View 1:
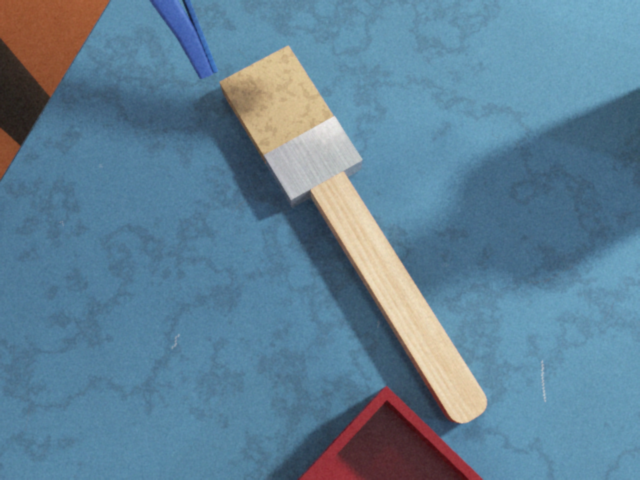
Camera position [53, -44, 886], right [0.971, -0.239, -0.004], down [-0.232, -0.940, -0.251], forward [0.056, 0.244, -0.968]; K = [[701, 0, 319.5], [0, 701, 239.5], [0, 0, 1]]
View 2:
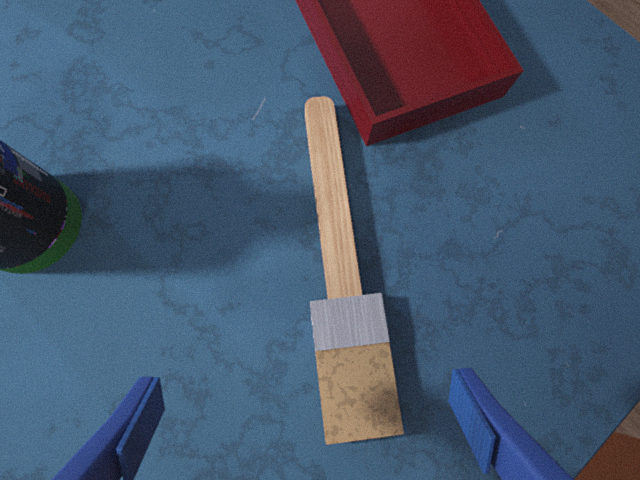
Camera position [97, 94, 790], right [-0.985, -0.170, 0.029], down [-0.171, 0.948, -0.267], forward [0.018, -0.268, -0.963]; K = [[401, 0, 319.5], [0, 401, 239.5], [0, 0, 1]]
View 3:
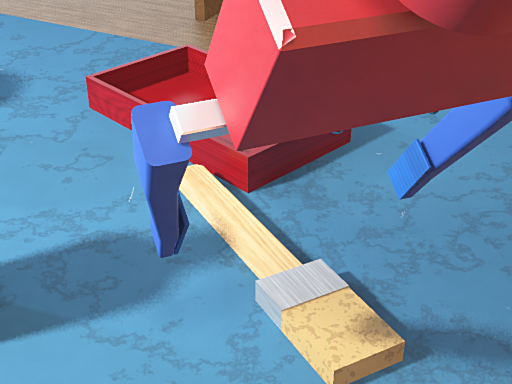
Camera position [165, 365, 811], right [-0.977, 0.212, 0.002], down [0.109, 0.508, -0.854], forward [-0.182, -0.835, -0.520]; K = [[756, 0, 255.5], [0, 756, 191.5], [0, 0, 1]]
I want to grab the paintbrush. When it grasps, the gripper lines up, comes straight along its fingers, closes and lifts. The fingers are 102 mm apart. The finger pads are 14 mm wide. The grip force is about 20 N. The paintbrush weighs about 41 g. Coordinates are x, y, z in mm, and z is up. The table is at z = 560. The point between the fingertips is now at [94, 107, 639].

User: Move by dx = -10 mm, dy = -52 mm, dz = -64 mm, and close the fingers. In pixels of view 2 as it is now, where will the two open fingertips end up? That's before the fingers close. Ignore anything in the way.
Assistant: [248, 282] and [436, 279]

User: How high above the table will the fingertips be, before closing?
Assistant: 15 mm

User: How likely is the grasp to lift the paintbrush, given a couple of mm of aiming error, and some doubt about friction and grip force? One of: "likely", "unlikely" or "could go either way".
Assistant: could go either way
